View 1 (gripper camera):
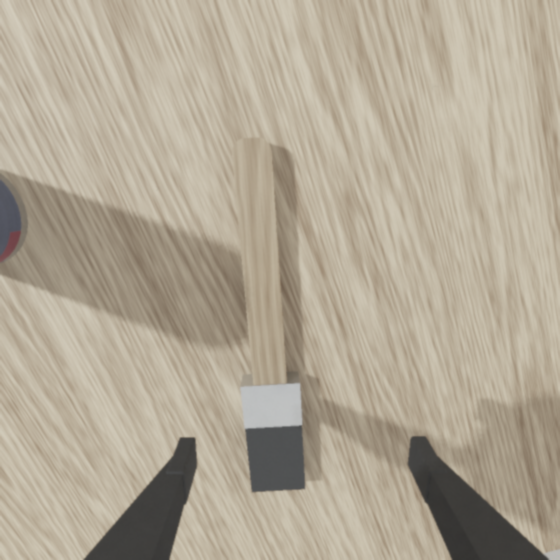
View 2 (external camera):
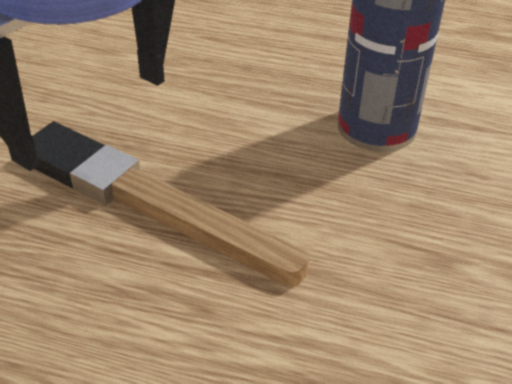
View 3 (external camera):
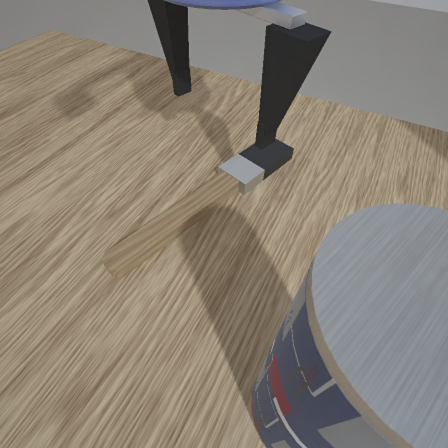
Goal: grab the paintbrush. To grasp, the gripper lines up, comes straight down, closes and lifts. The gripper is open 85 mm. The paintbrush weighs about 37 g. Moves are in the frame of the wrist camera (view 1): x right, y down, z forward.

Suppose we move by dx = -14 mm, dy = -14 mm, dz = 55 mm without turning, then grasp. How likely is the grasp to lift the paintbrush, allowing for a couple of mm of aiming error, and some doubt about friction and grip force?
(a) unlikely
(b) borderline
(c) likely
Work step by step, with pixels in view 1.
Open fingertips: [195, 378] and [348, 377]
Their height above the table: 6 mm
Way in: clear.
The fingers overlap it by 7 mm from their tips.
Width at the pads: 31 mm
Once gripped, the pads press on it head-on.
Weight: about 37 g
Center of mass: [268, 356], 14 mm horizontally from the middle of where it's gripped
The pads can hold that.
Answer: c

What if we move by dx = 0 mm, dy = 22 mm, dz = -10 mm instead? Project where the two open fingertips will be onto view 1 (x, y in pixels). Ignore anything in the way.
[191, 522] and [417, 521]

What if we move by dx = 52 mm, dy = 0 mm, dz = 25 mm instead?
[319, 425] and [499, 425]

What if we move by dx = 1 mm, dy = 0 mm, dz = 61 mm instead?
[223, 400] and [371, 400]

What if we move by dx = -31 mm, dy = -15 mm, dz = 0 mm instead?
[119, 414] and [331, 414]
